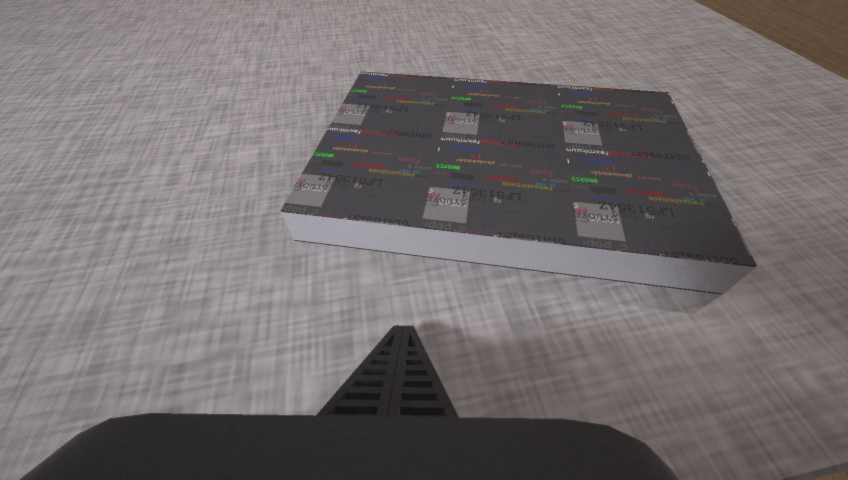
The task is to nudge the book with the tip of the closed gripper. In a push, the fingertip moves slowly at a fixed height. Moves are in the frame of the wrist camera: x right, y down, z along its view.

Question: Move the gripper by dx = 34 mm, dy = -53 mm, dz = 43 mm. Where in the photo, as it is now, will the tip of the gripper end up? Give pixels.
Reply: (477, 200)

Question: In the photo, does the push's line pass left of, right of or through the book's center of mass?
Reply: Through it

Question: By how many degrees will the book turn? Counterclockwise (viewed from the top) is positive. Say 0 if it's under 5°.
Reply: 0

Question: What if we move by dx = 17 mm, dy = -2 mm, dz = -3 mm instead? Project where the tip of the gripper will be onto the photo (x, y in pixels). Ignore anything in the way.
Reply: (449, 330)
